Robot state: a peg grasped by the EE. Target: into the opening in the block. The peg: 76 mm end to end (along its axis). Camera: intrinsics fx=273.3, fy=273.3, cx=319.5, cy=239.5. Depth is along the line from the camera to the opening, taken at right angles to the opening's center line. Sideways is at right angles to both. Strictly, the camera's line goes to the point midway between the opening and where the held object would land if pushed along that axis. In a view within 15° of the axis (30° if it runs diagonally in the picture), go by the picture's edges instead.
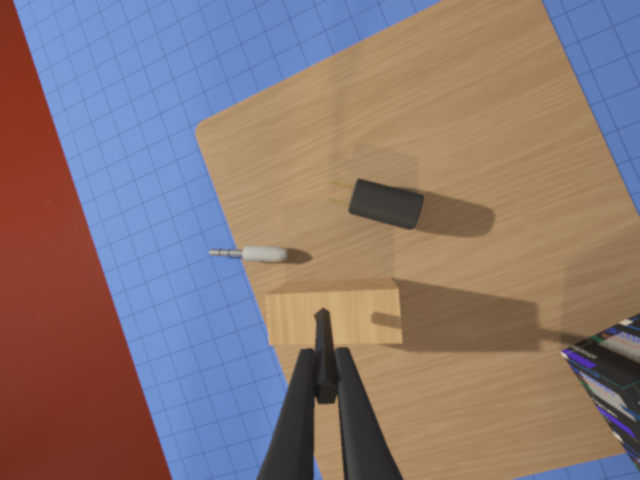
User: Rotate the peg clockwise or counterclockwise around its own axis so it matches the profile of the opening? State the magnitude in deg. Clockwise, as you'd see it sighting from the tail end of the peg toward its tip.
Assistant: counterclockwise, 2 degrees
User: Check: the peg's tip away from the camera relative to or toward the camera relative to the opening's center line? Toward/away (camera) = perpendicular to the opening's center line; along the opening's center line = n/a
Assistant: toward
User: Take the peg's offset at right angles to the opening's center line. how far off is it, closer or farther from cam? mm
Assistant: closer, 6.9 mm
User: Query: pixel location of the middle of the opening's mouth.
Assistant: (319, 316)
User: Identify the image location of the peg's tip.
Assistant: (323, 314)
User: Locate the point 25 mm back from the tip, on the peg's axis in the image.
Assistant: (323, 329)
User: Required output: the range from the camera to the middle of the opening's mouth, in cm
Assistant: 17.1 cm
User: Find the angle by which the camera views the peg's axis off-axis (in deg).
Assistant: 16 degrees
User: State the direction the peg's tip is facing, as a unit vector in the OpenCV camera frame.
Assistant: [0.00, -0.01, 1.00]
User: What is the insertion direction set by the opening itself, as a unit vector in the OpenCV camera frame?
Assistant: [0.15, -0.01, 0.99]
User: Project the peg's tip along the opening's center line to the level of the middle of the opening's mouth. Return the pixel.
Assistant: (326, 307)
